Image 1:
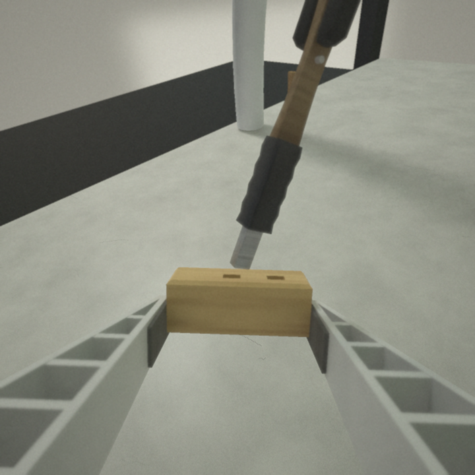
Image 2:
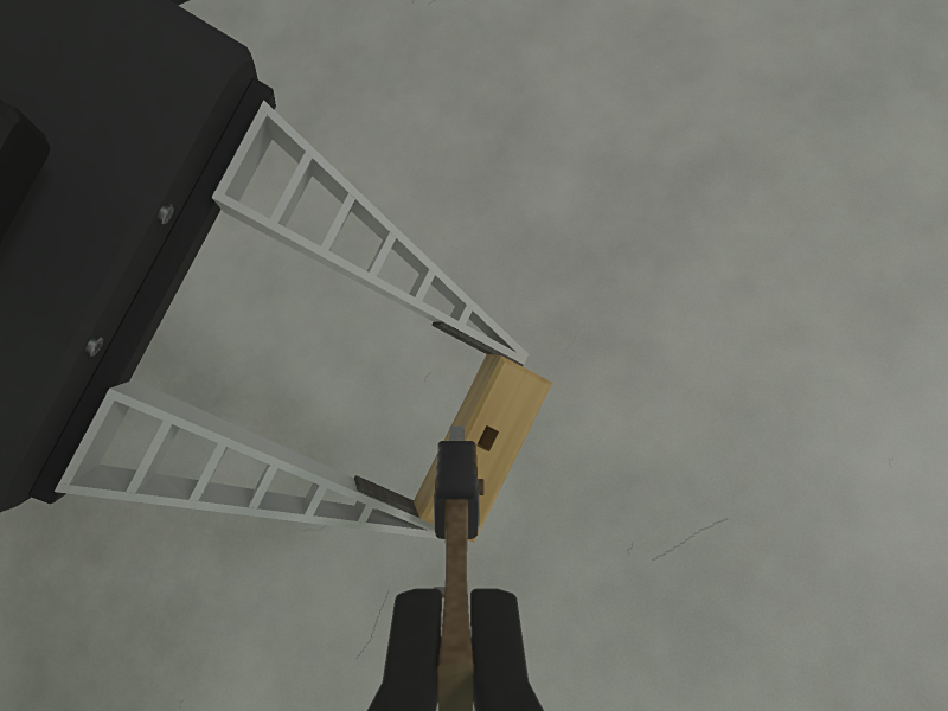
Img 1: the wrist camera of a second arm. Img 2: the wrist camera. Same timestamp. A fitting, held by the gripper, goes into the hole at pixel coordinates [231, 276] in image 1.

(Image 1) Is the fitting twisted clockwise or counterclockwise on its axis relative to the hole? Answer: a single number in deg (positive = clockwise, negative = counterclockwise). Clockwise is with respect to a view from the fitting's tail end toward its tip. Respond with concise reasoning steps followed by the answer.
Across its tip, its midline runs from (231, 265) to (247, 267)
Matched to the hole, that would run from (230, 263) to (248, 269)
So it's rolled about 28° counterclockwise
Answer: -28
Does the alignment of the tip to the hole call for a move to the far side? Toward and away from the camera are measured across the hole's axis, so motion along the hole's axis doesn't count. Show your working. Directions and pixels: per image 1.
Image 1: tip at (239, 266), hole at (231, 276)
Image 2: tip at (456, 436), hole at (487, 438)
Let g be the gap along the axis, d the offset away from image 1's camera, and s the offset to the right in image 1
s ≈ 2.5 mm
In image 1 it looks 3.3 mm out along the axis: 0.94 g + 0.33 d = 3.3
In image 2 it looks -6.8 mm out along the axis: 0.28 g + 0.95 d + 0.17 s = -6.8
Solving: g = 6.9 mm, d = -9.6 mm
Answer: yes
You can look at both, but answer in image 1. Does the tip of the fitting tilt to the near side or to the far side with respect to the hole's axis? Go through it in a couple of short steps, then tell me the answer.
If it were straight, the fitting would be seen about 72° from end-on
It's seen about 70° from end-on
Its tail end leans 72 - 70 = 2° to the near side, so its tip points to the far side
Answer: far side
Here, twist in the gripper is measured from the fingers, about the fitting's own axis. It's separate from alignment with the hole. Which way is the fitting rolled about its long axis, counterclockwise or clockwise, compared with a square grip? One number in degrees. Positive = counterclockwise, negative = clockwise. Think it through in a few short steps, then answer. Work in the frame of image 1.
Across its tip, its midline runs from (231, 265) to (247, 267)
Square in the fingers, that would run from (231, 265) to (247, 267)
So it's rolled about 0°
Answer: 0
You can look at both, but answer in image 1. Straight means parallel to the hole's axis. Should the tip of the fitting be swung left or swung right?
It should be swung right.
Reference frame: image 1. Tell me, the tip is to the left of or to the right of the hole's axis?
right
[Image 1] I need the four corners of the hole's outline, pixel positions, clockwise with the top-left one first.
(223, 274), (240, 274), (240, 278), (222, 278)
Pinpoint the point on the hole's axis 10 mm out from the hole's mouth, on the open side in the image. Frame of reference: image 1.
(232, 249)
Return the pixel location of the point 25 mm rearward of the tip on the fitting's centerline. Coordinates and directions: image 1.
(265, 192)
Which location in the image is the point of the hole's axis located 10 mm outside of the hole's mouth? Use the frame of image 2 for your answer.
(496, 445)
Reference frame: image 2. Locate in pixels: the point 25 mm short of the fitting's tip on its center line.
(456, 481)
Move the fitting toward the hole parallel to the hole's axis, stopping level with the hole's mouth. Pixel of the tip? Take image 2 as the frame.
(452, 432)
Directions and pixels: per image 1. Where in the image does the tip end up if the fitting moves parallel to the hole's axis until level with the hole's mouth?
(238, 286)
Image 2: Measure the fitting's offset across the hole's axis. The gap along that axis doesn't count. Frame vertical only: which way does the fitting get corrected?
Toward the bottom
